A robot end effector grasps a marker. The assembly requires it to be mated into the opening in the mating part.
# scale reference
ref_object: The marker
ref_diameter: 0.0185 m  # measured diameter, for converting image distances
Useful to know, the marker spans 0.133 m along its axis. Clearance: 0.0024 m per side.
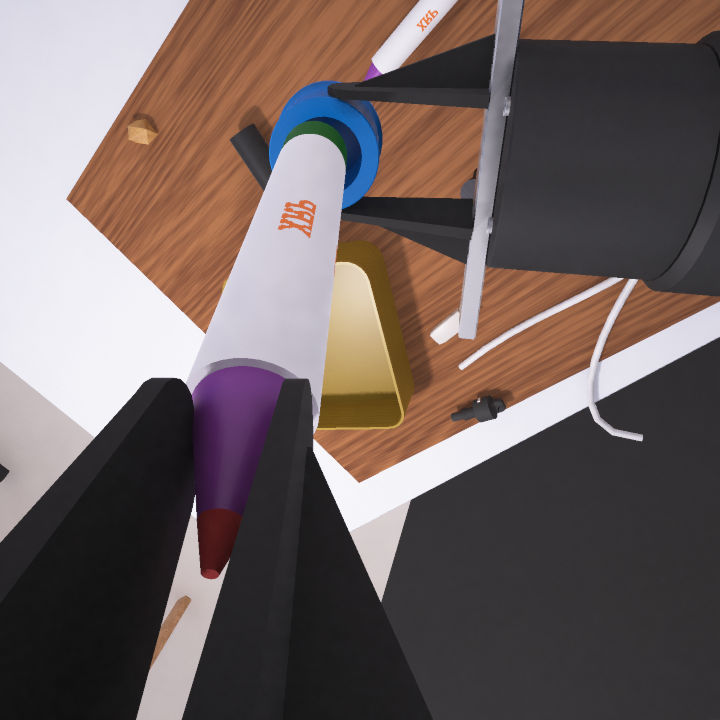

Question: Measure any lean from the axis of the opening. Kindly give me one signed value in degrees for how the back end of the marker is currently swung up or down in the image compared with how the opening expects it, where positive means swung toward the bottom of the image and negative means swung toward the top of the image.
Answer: +6°
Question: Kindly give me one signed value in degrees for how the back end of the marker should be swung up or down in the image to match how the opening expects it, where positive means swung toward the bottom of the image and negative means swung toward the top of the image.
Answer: -6°
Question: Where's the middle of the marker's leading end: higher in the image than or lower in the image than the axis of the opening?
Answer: Higher
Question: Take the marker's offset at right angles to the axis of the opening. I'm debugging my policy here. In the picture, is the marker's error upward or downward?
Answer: Upward
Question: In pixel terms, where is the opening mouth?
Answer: [324, 157]
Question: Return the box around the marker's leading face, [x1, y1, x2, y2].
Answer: [286, 123, 343, 181]
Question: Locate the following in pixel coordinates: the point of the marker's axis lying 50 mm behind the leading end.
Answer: [297, 226]
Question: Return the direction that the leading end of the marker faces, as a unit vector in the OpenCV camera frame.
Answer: [0.02, -0.61, 0.79]
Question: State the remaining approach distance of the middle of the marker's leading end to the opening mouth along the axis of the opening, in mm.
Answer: Can't tell exactly when looking along the axis: about 6 to 25 mm. A side view would settle it.
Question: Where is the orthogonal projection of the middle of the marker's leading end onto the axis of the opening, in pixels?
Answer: [321, 165]
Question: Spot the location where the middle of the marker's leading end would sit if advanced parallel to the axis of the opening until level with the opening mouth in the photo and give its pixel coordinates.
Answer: [318, 145]
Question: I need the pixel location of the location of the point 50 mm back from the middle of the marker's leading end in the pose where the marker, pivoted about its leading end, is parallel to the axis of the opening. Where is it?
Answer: [295, 203]
